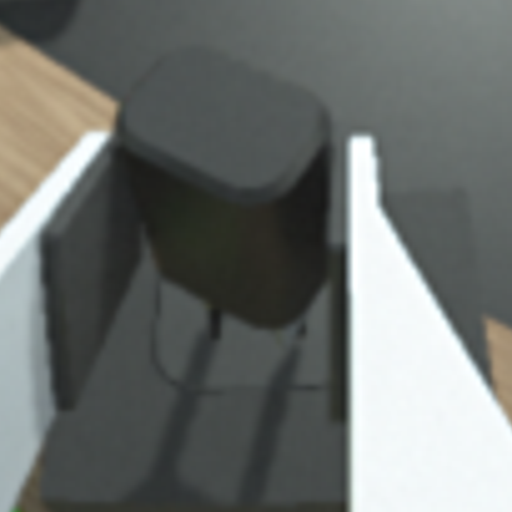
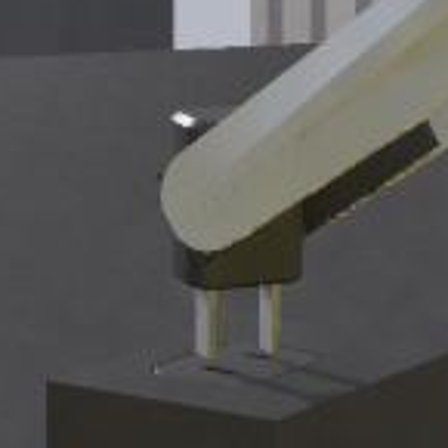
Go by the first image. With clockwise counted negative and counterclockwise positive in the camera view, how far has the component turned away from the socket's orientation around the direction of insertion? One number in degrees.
-32°
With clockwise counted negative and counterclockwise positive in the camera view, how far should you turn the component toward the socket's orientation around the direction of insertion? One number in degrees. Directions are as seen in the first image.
+32°
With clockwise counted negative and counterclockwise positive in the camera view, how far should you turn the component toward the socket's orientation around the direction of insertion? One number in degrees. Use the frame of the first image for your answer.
+32°
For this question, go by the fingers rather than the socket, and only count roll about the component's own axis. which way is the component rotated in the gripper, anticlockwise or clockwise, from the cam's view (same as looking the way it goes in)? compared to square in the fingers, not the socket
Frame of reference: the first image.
clockwise
